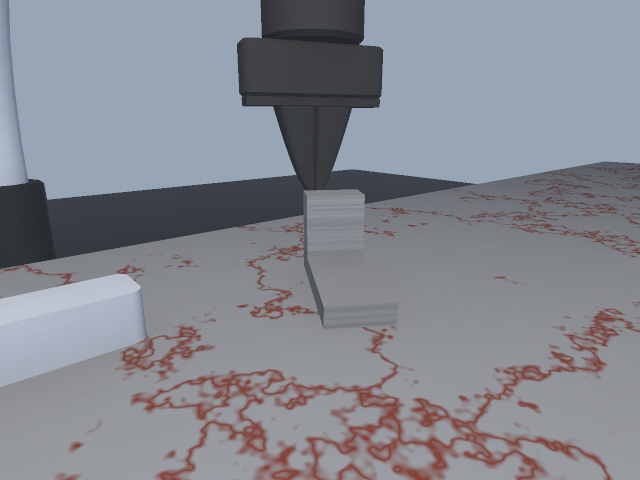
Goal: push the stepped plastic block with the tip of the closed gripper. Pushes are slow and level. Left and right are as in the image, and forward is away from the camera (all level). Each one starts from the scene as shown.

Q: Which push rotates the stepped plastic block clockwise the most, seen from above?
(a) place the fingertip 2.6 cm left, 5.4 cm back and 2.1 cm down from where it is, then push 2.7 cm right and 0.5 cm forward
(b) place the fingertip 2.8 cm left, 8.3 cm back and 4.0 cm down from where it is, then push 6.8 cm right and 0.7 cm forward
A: (a)

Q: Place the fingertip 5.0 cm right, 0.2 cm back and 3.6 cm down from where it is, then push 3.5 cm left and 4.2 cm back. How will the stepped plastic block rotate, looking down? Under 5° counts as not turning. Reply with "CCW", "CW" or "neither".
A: CCW

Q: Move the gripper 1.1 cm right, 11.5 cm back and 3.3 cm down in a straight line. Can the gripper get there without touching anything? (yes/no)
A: no

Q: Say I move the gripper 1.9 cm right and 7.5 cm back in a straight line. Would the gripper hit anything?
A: Yes.

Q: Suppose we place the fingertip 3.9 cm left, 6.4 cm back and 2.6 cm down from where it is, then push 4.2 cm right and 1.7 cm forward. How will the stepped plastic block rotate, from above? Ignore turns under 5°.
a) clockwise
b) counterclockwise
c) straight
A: a

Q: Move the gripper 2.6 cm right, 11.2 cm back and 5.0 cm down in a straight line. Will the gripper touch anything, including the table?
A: Yes
